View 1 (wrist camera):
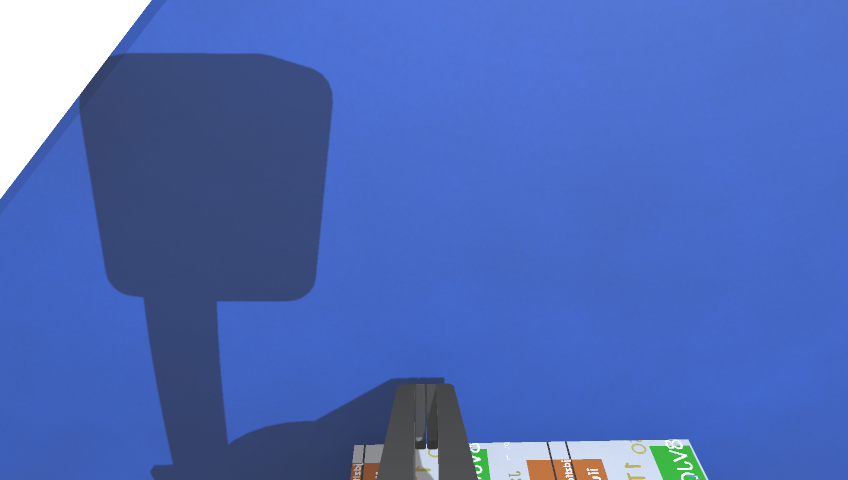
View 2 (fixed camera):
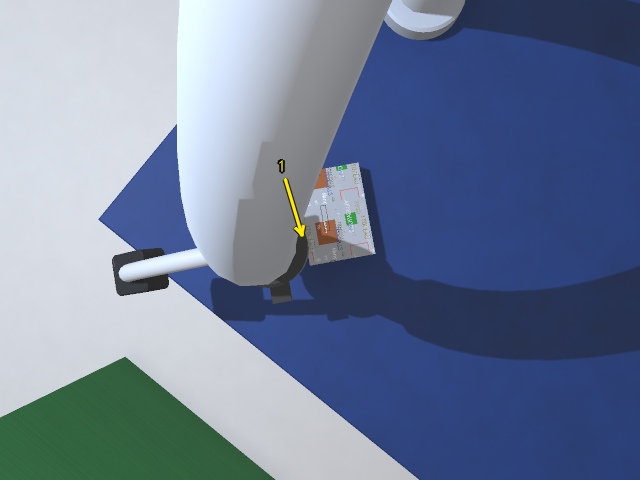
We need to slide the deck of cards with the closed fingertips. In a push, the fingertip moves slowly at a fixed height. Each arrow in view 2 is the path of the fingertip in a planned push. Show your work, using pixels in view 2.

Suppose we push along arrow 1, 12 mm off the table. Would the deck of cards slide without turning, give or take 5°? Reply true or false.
Center of mass: [334, 214]
Path: [285, 179] to [301, 234]
Looking along the push, its line passes 38 mm right of the center of mass.
The fingertip meets that side 84° from head-on, so it slides along it, and the force ends up near the center of mass.
Answer: true
